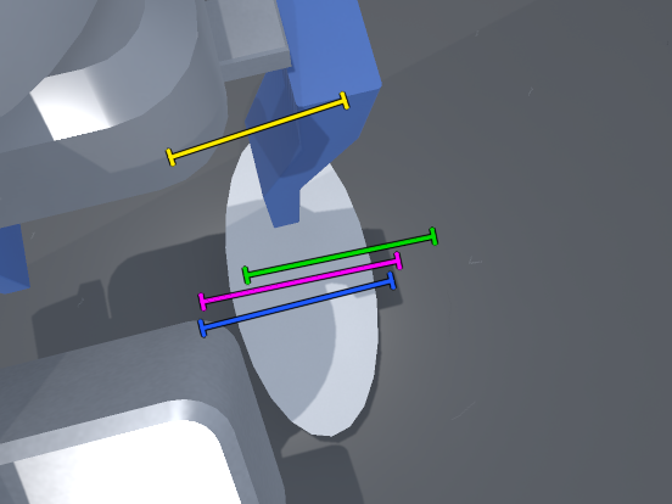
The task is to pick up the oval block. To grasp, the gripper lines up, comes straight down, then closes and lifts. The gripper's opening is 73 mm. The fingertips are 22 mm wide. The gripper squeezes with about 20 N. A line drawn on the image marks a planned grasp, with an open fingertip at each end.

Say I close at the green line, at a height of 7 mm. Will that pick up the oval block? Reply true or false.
false
